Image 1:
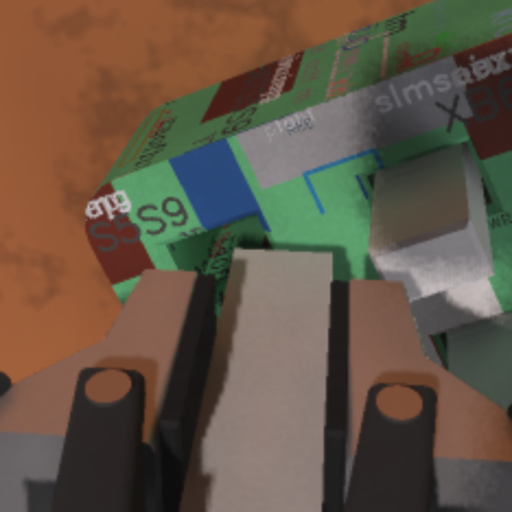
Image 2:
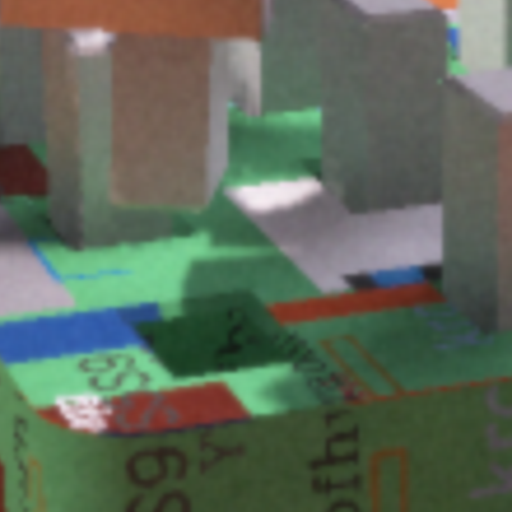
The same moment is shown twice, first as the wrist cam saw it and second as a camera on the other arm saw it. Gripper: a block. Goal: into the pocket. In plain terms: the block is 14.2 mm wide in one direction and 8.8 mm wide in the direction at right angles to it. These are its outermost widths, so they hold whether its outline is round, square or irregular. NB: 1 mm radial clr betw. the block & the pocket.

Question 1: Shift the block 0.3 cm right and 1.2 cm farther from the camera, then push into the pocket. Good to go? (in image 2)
No. That move goes the wrong way. Tilt the block's rear end 3° left and 3° closer to the camera, pivoting on its tip. Twist it 25° counterclockwise, as seen from its rear end. Move the block 0.3 cm right and 1.2 cm closer to the camera. Then push it straight in.
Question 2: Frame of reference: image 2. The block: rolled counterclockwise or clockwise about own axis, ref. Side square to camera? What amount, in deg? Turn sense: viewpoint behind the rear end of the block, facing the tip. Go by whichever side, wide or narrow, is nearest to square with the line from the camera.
Clockwise, 8°
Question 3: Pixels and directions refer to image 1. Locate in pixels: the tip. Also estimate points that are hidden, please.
x=283, y=273
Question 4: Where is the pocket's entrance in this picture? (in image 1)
x=223, y=262
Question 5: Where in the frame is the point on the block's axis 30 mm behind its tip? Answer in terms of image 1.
x=264, y=431
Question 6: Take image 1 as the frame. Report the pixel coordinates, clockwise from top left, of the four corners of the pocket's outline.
x=163, y=248, x=254, y=217, x=283, y=275, x=192, y=304
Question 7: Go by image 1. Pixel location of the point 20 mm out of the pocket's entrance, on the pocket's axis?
x=194, y=342
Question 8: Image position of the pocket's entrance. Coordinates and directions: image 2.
x=211, y=333
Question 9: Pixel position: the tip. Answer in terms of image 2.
x=169, y=192
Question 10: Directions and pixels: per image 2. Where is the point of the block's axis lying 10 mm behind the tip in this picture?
x=172, y=87
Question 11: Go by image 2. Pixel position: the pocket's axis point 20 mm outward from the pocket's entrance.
x=205, y=122
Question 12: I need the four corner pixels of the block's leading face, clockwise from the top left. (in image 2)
x=141, y=171, x=217, y=176, x=199, y=213, x=119, y=208
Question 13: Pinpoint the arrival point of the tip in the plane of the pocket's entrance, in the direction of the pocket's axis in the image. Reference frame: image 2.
x=172, y=289
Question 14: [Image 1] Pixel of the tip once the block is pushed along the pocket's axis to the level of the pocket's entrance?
x=292, y=238
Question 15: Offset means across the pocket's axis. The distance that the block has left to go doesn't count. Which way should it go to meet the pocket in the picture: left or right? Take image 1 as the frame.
Left
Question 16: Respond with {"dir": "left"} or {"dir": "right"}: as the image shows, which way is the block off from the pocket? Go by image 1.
{"dir": "right"}
